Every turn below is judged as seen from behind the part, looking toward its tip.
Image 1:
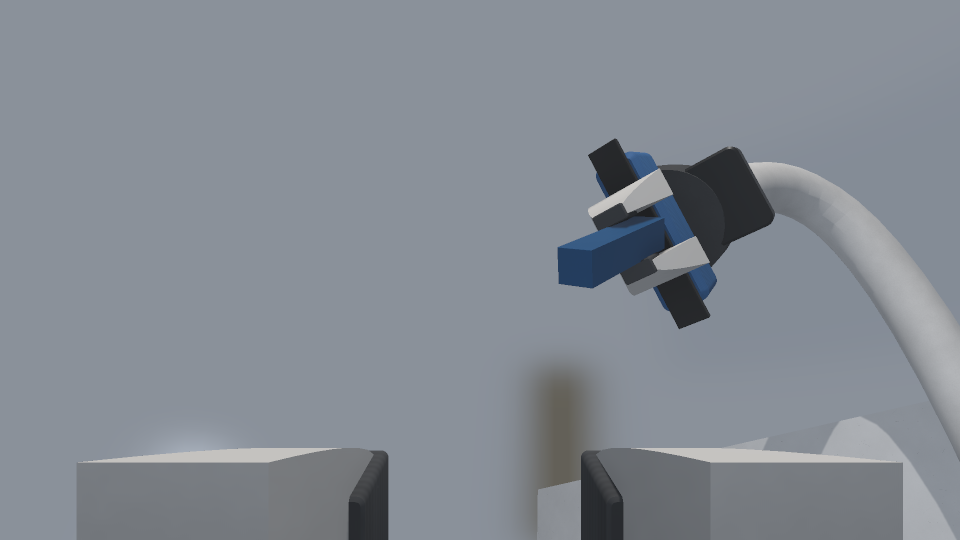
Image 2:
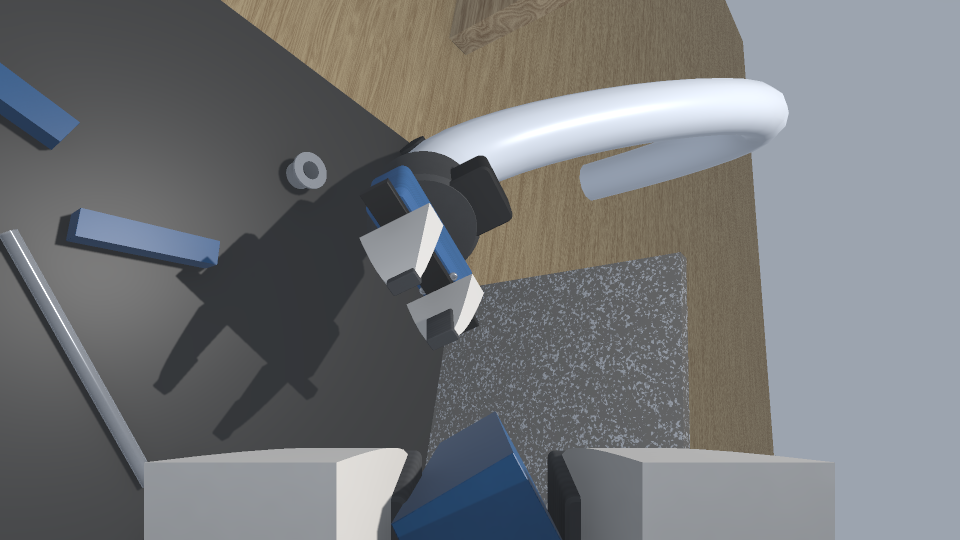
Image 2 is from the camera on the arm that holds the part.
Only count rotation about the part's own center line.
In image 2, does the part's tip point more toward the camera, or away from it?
Away
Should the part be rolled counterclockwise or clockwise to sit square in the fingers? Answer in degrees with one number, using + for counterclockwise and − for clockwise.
-29
